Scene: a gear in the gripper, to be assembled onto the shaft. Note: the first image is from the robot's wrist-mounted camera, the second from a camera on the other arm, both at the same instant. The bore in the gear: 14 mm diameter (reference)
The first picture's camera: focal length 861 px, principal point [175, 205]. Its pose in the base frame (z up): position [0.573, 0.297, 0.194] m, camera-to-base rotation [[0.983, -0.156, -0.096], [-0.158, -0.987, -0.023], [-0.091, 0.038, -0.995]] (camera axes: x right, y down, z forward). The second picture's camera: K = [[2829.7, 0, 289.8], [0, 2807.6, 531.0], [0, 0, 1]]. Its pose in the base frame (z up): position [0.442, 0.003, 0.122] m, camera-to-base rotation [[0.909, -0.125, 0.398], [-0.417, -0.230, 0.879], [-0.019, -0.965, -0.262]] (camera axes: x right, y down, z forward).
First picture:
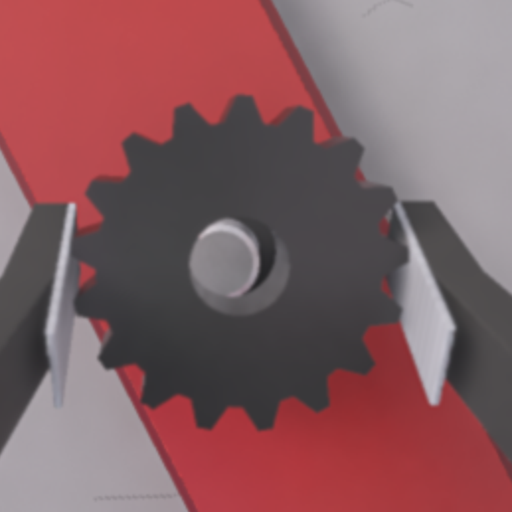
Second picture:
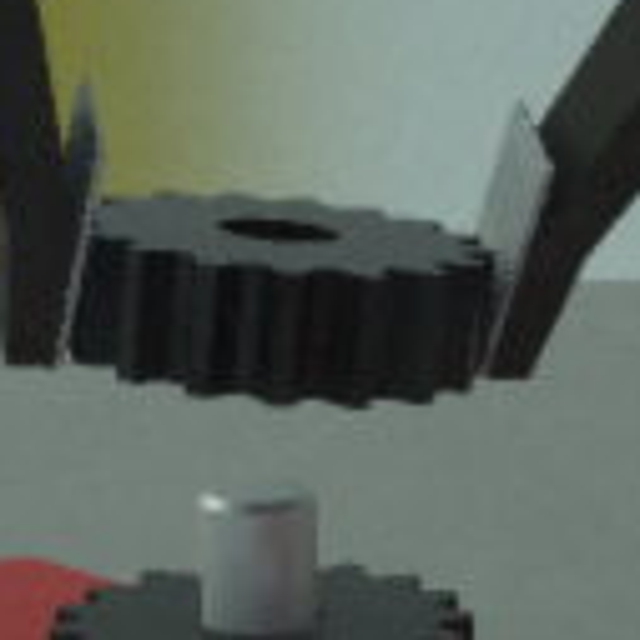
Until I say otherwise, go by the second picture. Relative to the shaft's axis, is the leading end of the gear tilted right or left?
Left
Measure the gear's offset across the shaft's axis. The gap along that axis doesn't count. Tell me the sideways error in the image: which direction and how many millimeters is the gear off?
Right, 1.5 mm
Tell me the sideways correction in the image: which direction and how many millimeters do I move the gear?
Left, 1.5 mm
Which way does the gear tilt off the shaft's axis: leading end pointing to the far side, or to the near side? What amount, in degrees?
Far side, 1°
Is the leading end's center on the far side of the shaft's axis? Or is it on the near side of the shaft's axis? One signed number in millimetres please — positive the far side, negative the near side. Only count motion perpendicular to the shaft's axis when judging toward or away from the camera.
3.7
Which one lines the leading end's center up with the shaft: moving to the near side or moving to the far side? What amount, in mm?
Near side, 3.7 mm
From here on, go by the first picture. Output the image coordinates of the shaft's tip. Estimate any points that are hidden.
[220, 263]
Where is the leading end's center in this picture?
[231, 252]
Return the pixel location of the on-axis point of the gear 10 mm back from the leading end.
[237, 261]
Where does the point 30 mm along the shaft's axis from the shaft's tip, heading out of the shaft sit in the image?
[212, 285]
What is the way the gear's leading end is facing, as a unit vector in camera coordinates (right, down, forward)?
[-0.01, -0.09, 1.00]
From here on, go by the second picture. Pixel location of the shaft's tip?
[257, 490]
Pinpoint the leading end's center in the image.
[267, 355]
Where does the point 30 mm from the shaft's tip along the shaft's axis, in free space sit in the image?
[251, 225]
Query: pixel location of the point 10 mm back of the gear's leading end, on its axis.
[275, 268]
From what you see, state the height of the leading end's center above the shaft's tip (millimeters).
14.6 mm
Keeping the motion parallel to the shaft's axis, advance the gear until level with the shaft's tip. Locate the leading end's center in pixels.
[270, 482]
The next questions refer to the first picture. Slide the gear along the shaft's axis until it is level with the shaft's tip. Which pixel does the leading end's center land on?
[234, 244]
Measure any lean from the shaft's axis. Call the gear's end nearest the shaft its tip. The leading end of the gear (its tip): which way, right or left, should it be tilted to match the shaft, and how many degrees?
Right, 6°
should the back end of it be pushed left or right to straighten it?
left
